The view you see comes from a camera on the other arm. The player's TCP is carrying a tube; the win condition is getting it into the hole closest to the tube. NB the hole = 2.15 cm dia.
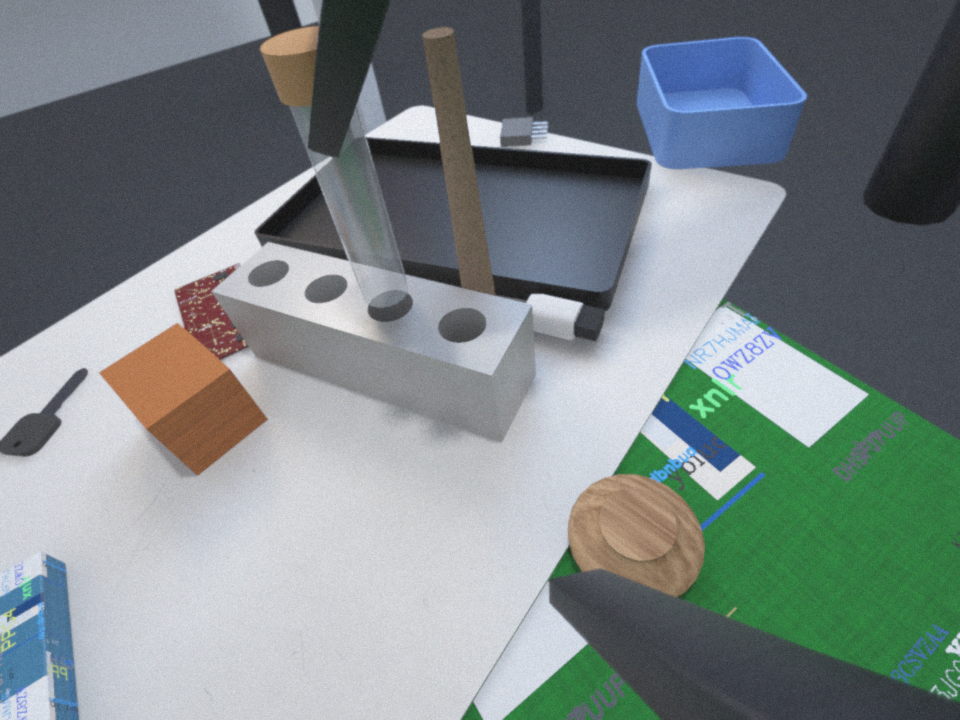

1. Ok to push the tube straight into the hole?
Yes. It's lined up and straight, so push it straight in.
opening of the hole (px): (390,305)
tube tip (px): (386,293)
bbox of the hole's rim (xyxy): [367, 290, 412, 321]
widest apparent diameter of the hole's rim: 47 px
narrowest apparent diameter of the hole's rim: 30 px
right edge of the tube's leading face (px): (406,286)
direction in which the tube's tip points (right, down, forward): [0.10, 0.66, 0.74]
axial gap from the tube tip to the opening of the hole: 7.5 mm
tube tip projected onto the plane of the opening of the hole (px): (390,305)
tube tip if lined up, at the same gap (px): (386,293)
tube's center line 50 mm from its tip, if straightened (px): (353,194)
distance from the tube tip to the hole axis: 0.3 mm
